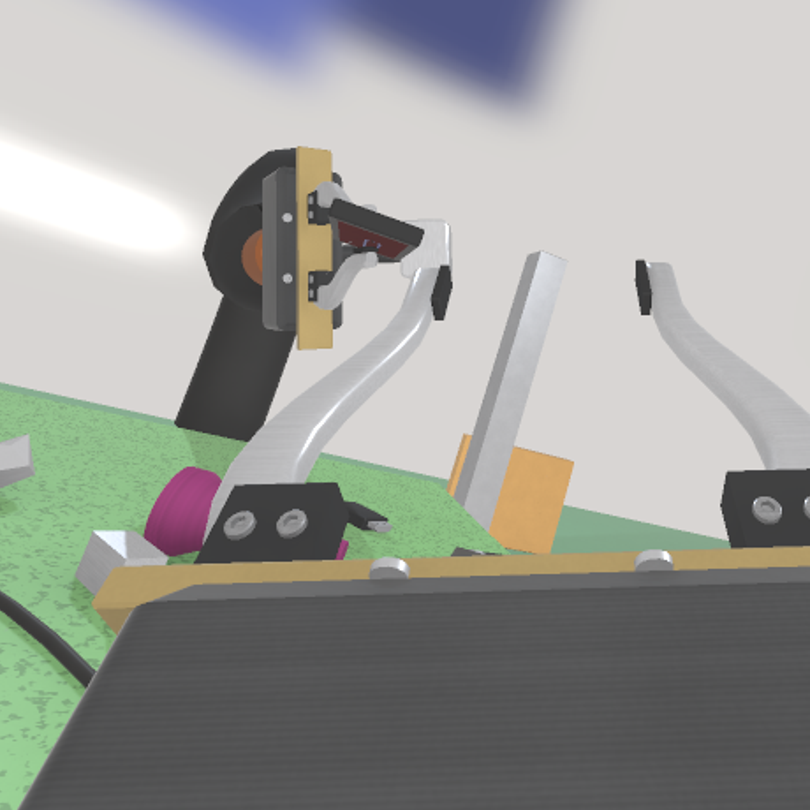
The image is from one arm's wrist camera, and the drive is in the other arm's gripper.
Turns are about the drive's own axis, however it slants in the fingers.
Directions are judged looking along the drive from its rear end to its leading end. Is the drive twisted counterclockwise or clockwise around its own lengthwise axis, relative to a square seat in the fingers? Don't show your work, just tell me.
counterclockwise
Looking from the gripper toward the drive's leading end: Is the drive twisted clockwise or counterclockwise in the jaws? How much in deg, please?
19° counterclockwise
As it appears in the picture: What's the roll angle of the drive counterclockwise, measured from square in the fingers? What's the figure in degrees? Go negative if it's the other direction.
-19
